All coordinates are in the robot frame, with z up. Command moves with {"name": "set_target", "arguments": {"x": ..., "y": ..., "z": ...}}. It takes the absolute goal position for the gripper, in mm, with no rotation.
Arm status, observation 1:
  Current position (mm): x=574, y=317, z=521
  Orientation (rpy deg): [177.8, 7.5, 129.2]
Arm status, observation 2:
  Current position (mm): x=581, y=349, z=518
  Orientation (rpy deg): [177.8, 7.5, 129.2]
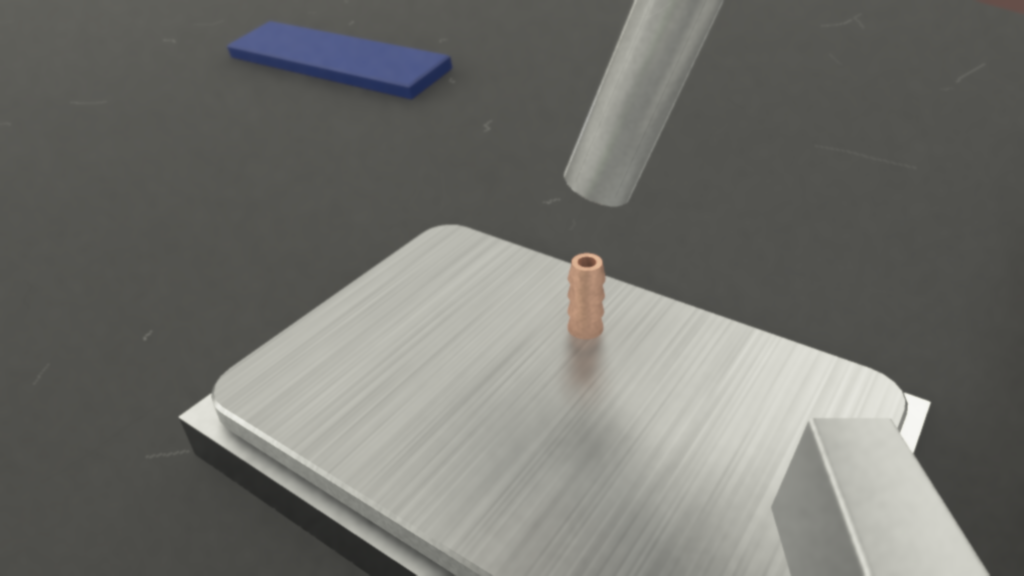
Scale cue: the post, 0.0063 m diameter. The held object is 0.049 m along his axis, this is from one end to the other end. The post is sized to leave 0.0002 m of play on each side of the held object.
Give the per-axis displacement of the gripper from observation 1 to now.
x=7, y=32, z=-3
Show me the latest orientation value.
[177.8, 7.5, 129.2]
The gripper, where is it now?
x=581, y=349, z=518
